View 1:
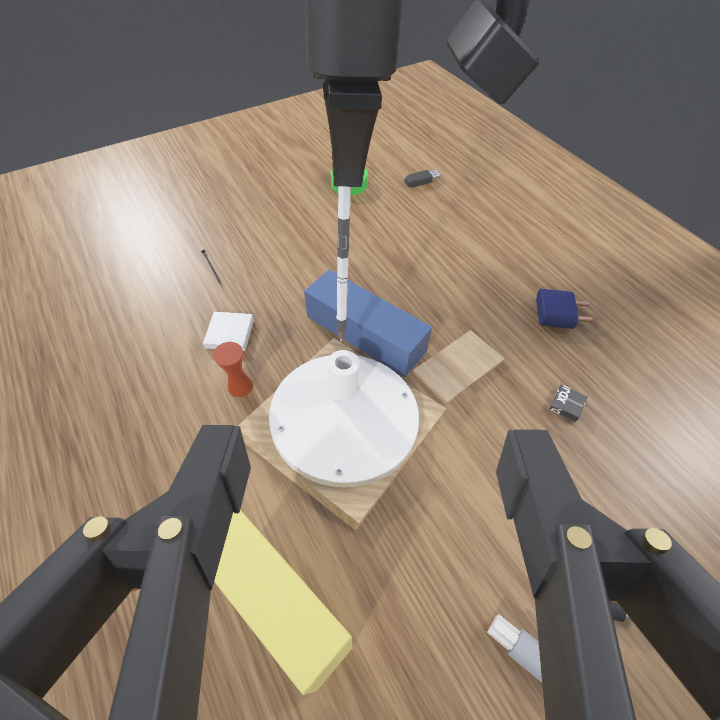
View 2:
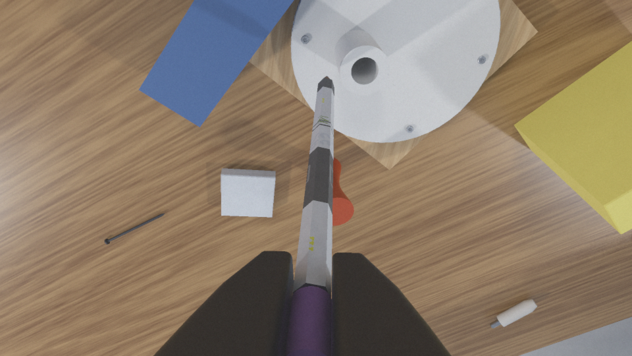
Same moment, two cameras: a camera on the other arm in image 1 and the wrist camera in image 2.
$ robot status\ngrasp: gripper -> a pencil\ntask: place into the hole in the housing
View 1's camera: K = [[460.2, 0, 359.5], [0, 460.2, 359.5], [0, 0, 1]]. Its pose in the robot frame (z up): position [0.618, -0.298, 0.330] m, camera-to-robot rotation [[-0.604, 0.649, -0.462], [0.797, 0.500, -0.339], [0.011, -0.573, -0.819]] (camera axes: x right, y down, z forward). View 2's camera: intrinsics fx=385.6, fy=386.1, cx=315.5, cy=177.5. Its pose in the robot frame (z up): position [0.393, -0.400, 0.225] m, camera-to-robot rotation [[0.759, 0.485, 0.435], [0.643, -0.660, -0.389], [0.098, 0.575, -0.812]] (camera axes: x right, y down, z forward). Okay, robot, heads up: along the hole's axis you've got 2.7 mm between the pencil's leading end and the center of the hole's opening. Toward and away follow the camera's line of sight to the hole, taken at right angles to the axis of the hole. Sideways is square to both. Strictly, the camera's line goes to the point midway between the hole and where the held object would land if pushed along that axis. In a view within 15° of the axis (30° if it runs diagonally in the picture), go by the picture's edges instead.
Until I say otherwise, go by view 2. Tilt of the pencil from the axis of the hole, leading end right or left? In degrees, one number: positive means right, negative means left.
+5

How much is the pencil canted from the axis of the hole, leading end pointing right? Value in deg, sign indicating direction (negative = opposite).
+5

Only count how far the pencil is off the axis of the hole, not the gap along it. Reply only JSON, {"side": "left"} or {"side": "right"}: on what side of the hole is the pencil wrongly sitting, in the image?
{"side": "left"}
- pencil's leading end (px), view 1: (341, 341)
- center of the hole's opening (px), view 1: (343, 362)
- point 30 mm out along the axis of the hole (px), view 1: (344, 336)
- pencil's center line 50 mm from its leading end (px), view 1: (342, 289)
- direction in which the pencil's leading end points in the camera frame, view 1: [-0.05, 0.69, 0.73]
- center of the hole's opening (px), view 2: (364, 71)
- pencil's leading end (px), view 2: (326, 76)
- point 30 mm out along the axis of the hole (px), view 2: (375, 92)
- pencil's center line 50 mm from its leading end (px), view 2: (323, 119)
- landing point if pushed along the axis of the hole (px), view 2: (326, 74)
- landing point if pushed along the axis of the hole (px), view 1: (340, 343)

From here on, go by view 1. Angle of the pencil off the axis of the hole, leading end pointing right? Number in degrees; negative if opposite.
+1

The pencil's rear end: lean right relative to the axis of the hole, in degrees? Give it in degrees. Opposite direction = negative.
-1
